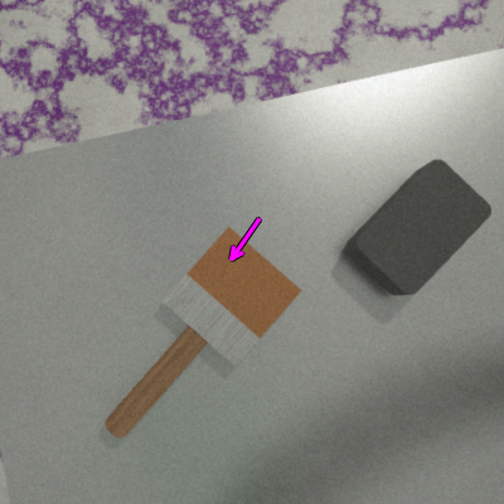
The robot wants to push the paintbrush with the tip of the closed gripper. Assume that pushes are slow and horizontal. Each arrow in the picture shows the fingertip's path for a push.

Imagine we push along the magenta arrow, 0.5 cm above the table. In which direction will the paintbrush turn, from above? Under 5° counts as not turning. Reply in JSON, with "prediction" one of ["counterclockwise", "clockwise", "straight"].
{"prediction": "straight"}
